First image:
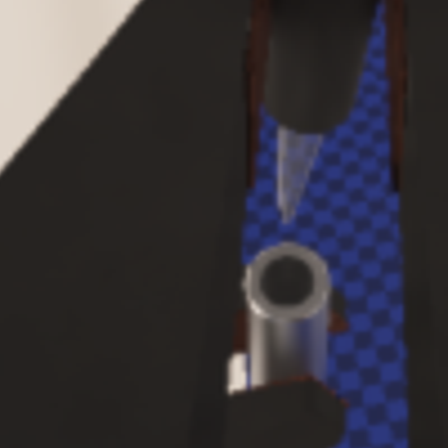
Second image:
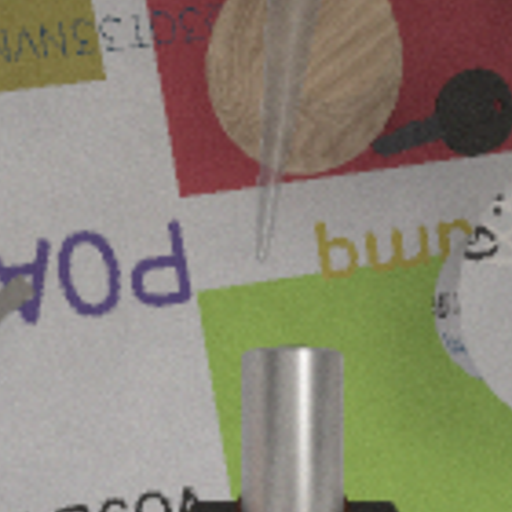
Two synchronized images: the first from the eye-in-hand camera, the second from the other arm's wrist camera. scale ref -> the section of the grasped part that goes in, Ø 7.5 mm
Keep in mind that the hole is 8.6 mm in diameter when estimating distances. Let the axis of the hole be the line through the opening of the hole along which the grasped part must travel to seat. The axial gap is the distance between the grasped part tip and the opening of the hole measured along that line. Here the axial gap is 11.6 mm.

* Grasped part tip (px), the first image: [286, 219]
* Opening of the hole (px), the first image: [287, 281]
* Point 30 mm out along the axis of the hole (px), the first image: [286, 175]
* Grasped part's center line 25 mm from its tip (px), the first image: [299, 143]
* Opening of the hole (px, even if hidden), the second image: [292, 353]
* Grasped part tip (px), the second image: [260, 260]
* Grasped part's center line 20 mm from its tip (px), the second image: [280, 107]
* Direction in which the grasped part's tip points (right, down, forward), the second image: [-0.12, 0.99, -0.06]
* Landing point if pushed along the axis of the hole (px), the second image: [260, 352]
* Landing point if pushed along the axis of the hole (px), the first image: [286, 257]
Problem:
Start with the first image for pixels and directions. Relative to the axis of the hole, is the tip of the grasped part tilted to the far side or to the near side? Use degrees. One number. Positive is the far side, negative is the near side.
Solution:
7
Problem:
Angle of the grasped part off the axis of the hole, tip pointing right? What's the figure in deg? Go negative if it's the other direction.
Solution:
-4
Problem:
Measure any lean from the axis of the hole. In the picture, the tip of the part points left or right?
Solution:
left
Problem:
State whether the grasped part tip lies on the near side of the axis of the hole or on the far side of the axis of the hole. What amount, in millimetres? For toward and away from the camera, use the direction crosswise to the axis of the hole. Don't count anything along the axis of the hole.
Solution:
Far side, 4.0 mm
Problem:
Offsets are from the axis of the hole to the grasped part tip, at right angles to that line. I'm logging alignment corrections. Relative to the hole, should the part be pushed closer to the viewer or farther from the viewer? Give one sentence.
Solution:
It should be pushed closer to the viewer.
